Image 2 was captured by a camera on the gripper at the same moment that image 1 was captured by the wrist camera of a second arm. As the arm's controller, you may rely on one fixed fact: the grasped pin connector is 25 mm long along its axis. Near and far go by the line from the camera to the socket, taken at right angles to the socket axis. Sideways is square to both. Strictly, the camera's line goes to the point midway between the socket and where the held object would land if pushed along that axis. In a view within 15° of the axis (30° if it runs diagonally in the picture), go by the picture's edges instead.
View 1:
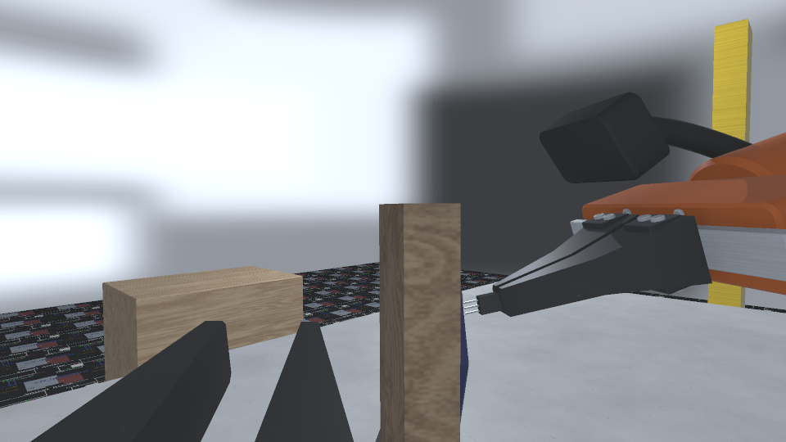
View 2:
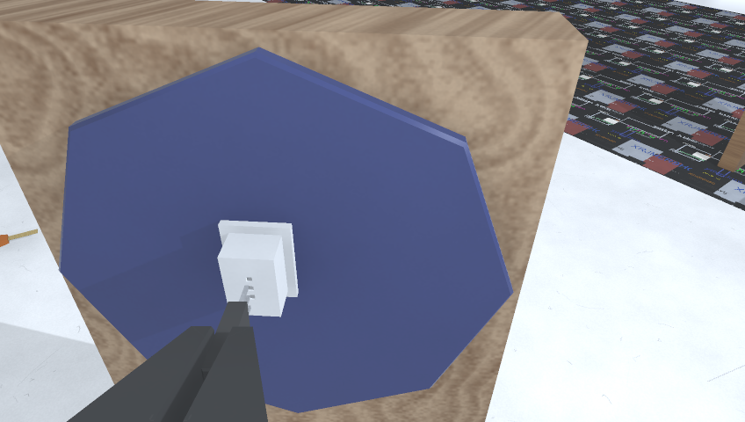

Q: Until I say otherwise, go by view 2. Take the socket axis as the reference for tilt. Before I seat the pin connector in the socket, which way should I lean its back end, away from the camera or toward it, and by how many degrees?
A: Away from the camera, by 10 degrees.

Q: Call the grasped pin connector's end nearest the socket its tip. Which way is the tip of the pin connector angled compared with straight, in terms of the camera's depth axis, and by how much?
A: Away from the camera, 10°

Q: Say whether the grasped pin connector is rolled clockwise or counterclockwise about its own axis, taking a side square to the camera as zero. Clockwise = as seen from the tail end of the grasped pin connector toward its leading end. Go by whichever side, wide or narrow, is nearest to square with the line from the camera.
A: counterclockwise

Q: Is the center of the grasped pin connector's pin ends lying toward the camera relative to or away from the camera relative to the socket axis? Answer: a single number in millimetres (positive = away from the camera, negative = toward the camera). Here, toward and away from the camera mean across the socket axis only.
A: 0.1

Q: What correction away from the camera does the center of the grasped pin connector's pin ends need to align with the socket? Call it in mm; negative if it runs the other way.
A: -0.1
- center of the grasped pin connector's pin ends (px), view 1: (464, 308)
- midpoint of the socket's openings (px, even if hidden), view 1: (459, 308)
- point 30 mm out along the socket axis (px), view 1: (521, 306)
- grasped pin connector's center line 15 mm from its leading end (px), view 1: (494, 302)
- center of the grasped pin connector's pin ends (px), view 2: (247, 296)
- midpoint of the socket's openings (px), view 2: (250, 288)
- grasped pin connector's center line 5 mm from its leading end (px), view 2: (242, 312)
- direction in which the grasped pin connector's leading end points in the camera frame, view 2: [-0.02, -0.45, 0.89]
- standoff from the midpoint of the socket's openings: 2.3 mm
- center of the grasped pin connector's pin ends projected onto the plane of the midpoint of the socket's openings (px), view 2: (250, 288)
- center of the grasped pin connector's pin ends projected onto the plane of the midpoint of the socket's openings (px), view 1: (459, 308)

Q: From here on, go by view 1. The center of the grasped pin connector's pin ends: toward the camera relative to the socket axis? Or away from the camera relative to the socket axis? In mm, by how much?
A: away, 0.1 mm
